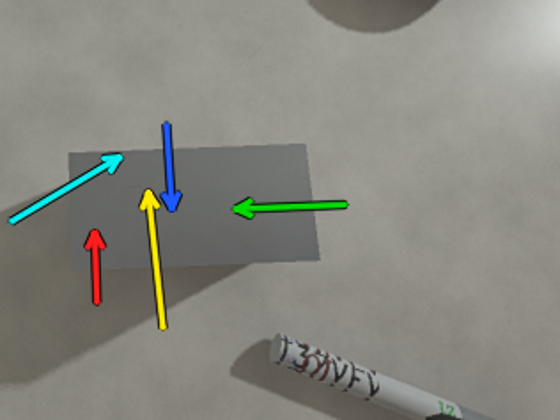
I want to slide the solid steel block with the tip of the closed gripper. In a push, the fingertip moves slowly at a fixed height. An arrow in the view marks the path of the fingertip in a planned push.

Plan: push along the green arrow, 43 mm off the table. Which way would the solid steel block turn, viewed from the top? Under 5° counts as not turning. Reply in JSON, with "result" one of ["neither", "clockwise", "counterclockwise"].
{"result": "neither"}
